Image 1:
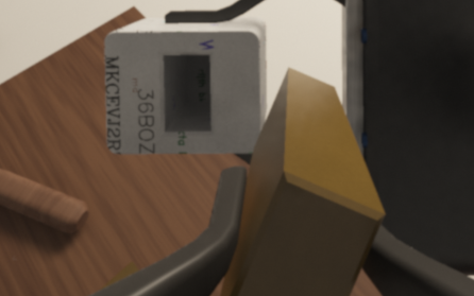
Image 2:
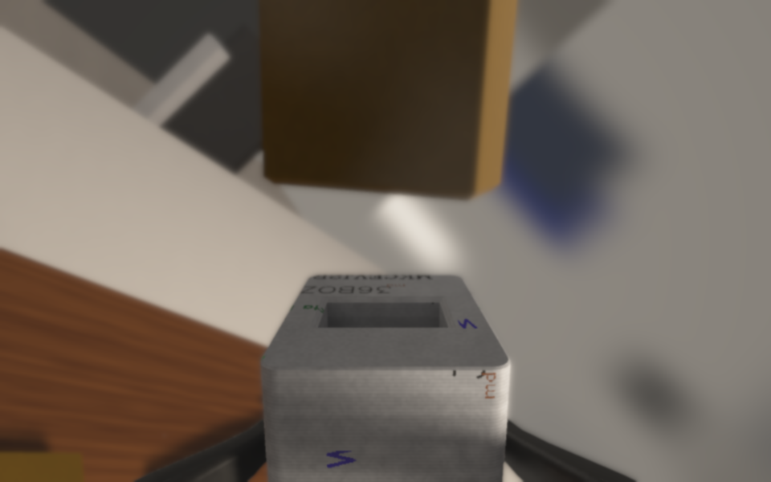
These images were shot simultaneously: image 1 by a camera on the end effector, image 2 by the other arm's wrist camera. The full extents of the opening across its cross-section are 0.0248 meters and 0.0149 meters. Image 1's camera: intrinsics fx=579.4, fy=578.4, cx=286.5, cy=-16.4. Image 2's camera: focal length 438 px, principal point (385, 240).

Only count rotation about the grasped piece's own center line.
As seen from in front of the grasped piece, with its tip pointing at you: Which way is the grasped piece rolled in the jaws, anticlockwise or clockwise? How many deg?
24 degrees anticlockwise
